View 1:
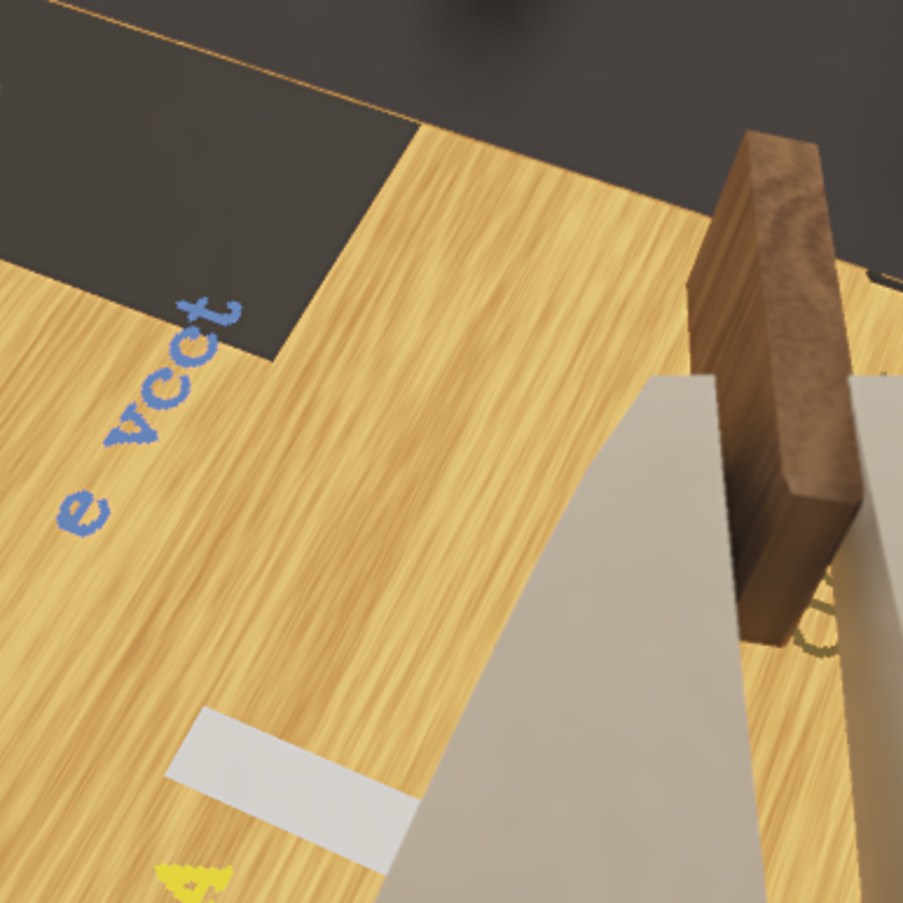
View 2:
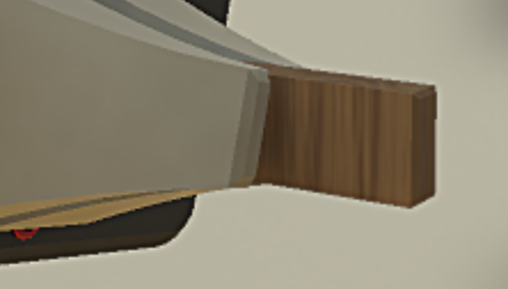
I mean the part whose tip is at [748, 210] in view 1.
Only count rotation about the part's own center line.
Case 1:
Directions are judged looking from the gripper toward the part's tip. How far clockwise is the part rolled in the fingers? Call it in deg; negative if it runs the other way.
15
